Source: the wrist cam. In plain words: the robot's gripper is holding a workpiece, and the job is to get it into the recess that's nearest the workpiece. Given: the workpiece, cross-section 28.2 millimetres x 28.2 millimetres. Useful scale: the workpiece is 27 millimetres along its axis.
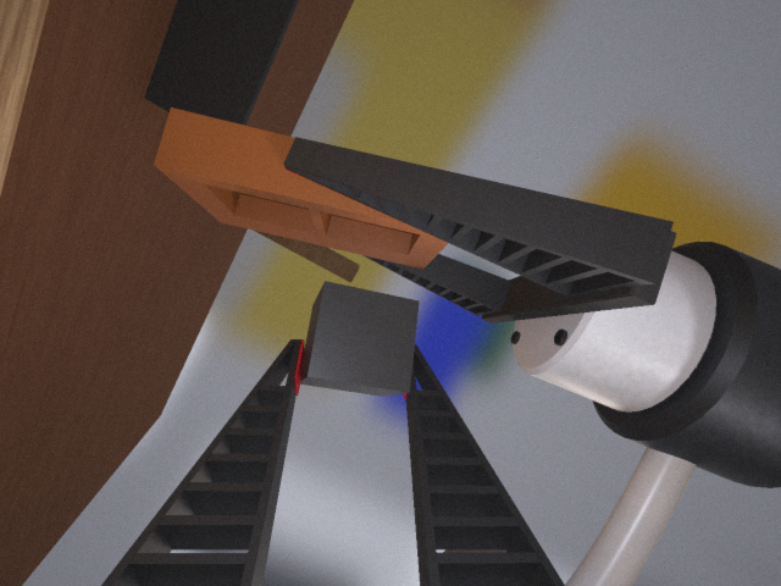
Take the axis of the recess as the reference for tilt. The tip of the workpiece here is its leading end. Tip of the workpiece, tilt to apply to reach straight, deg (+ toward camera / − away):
11.3°
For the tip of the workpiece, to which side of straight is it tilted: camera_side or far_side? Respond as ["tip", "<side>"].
["tip", "far_side"]
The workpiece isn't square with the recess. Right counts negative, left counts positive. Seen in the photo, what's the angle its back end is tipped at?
-3.8°
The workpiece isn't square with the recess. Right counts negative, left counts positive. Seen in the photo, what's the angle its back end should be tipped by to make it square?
3.8°
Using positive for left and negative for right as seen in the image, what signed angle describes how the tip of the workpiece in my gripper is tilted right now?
3.8°
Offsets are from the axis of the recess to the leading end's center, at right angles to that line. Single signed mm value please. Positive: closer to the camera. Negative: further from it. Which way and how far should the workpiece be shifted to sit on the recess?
4.2
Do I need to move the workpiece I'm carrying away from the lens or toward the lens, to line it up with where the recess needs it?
I need to move it toward the lens.
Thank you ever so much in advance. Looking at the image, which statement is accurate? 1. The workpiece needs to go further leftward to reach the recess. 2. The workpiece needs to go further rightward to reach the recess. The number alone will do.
1
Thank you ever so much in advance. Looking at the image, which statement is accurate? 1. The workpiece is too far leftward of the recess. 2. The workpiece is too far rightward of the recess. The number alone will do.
2
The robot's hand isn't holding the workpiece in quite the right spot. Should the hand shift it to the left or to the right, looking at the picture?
It should shift it to the left.
